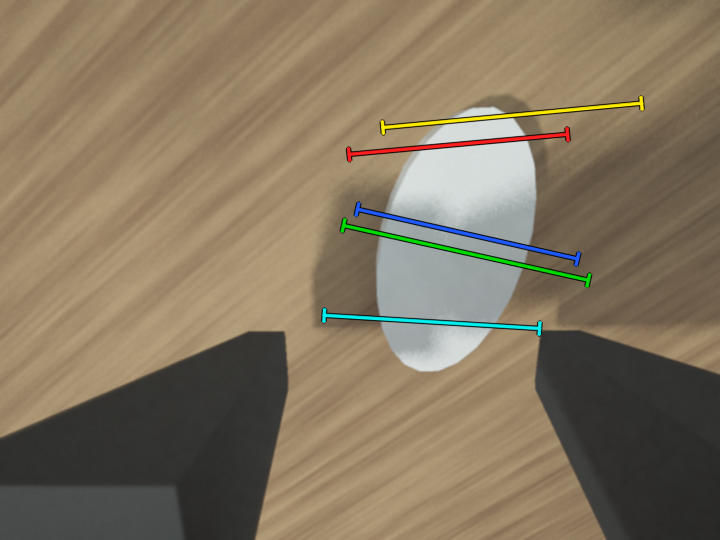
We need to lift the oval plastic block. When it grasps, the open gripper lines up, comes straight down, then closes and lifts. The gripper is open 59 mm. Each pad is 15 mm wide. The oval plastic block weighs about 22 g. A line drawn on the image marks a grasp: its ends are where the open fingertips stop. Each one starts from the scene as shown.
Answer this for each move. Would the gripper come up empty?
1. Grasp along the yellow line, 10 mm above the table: Yes
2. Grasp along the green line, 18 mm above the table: Yes
